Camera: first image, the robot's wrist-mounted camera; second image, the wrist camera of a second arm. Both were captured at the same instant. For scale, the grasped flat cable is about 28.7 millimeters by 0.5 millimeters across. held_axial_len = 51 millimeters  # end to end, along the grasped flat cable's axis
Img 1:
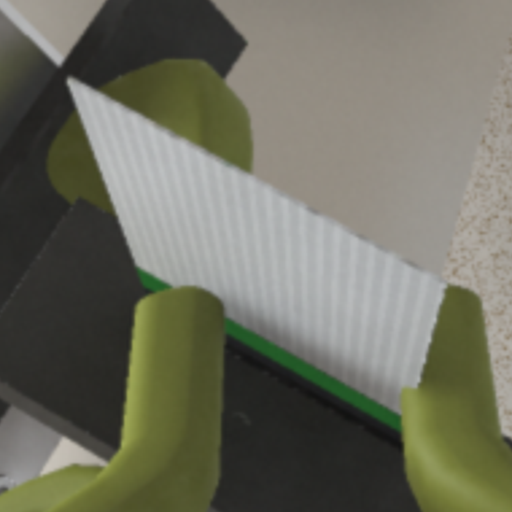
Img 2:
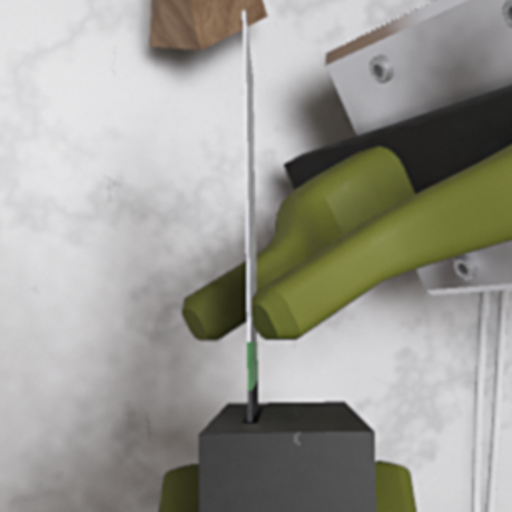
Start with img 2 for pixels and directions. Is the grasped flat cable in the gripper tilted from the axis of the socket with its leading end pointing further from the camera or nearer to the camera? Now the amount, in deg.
Further, 0.1°
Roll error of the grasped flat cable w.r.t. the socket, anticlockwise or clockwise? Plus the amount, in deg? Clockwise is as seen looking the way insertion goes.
0.0°
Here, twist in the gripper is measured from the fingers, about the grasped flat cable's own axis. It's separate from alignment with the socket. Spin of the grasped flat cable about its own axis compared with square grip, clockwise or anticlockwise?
Clockwise
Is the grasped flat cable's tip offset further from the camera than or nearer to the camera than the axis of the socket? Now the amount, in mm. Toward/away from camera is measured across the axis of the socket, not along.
Nearer, 0.5 mm
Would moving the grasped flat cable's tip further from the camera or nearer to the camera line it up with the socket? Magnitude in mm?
Further, 0.5 mm
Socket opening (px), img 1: x=278, y=368
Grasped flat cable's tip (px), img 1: x=273, y=365
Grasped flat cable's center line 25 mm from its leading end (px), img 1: x=265, y=292
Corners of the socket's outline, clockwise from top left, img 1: x=153, y=288, x=416, y=438, x=409, y=452, x=144, y=301
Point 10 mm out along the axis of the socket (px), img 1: x=275, y=342
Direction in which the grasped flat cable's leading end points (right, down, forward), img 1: [0.01, 0.38, 0.92]
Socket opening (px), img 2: x=253, y=413
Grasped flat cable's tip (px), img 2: x=253, y=412
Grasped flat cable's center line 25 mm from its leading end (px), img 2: x=251, y=234
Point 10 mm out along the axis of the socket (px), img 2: x=252, y=343
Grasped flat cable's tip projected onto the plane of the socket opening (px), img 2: x=253, y=414
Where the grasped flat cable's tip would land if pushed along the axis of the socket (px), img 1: x=273, y=366
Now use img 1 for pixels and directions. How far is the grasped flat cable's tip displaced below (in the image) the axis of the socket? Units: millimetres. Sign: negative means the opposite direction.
-0.2
